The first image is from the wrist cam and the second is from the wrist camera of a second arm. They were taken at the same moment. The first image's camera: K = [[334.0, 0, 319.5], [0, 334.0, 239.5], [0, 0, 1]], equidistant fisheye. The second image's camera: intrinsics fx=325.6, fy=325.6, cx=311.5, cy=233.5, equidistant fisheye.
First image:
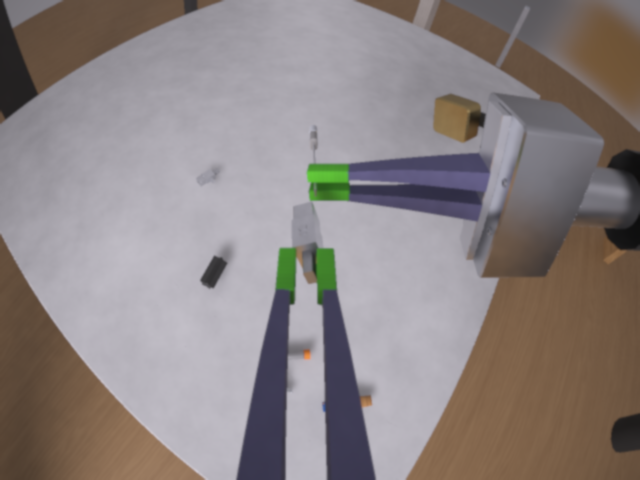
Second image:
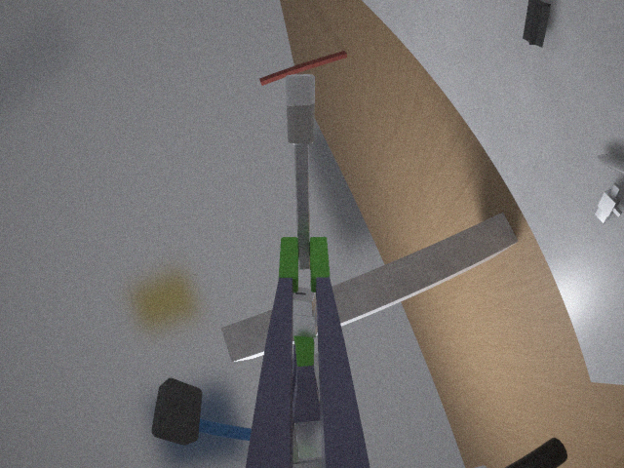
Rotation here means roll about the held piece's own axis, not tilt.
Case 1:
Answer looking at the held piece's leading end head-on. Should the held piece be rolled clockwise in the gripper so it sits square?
no
